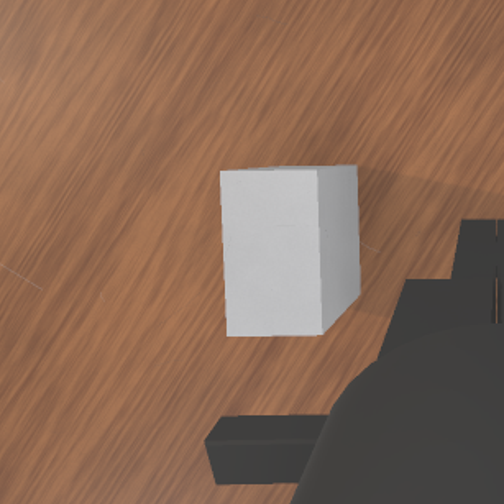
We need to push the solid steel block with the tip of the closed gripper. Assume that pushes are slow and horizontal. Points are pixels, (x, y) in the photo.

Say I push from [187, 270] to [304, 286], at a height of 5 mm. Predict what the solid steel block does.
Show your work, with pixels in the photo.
In the photo, it goes mostly right.
The center of mass is at [299, 240]. Projected to the push's height, it's at [316, 233].
The push's line passes below the center of mass.
Pushing right, below the center of mass, turns it counterclockwise.
Answer: It slides, and turns counterclockwise by about 45° (seen from above).
